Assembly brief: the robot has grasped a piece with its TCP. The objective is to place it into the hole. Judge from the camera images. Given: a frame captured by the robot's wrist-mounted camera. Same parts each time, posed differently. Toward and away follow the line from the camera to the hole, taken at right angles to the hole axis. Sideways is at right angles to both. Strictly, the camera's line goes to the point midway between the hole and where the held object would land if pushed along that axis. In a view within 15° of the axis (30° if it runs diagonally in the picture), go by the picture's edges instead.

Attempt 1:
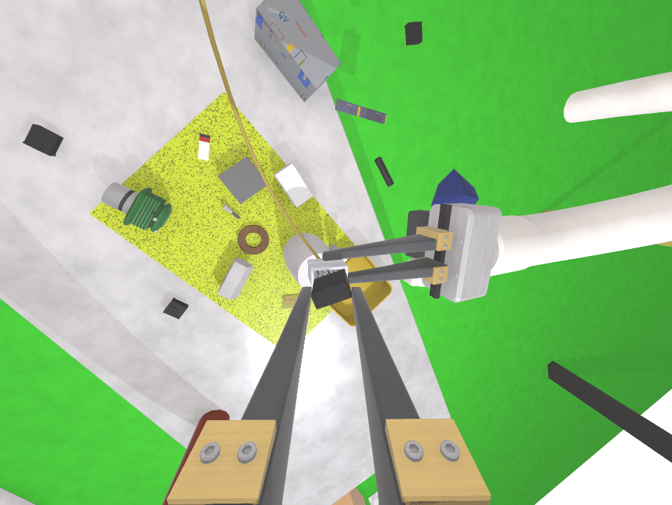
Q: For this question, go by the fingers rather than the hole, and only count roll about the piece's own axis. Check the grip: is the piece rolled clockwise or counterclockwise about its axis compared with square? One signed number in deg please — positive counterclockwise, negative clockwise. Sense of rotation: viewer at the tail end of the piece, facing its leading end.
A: 21

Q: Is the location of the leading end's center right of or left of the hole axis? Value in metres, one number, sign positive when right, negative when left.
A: 0.0000

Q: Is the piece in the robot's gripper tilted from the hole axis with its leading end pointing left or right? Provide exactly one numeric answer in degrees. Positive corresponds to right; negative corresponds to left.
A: 11

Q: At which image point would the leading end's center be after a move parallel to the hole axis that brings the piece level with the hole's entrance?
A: [330, 276]

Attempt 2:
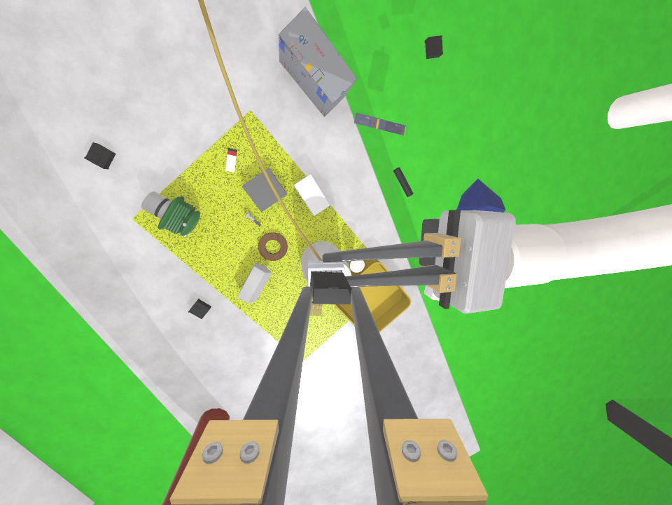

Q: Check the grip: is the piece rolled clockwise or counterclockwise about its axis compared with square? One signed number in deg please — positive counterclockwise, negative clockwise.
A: -7

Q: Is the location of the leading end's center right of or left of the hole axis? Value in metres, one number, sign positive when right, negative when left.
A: -0.0001

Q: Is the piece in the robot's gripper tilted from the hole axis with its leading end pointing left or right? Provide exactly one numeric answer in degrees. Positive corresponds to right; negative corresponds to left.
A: -4

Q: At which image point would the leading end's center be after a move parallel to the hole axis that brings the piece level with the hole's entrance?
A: [325, 274]

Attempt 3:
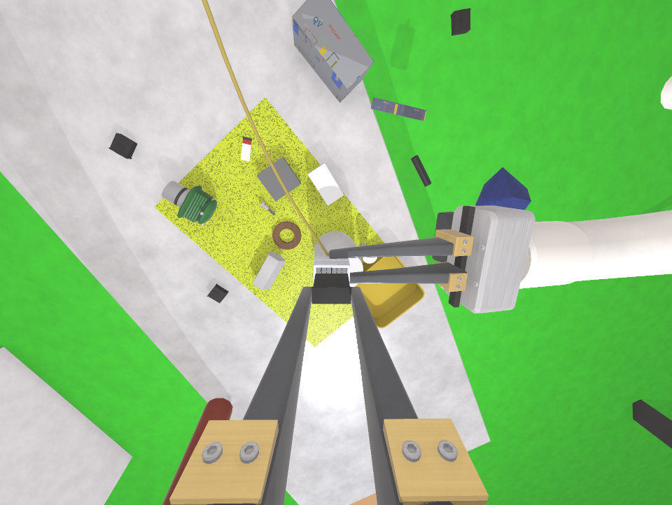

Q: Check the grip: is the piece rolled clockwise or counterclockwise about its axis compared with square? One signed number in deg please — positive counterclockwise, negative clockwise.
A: 0

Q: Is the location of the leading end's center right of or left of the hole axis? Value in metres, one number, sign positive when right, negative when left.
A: 0.0000

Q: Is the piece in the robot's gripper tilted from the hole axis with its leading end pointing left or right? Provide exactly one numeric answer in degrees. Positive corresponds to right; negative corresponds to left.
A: 0

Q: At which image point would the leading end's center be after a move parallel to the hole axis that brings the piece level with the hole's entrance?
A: [331, 274]
